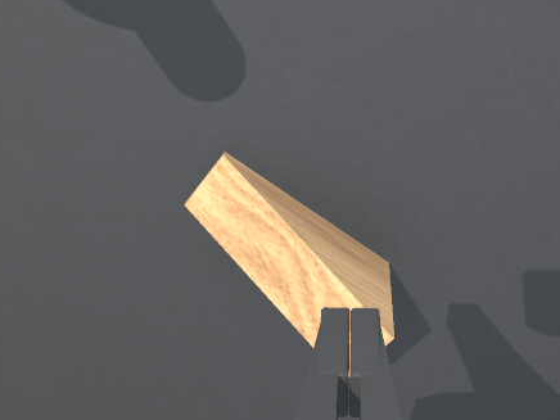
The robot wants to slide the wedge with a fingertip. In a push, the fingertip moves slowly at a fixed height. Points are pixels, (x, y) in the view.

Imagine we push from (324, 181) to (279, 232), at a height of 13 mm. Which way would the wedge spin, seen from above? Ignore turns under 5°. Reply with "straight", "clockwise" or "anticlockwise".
anticlockwise
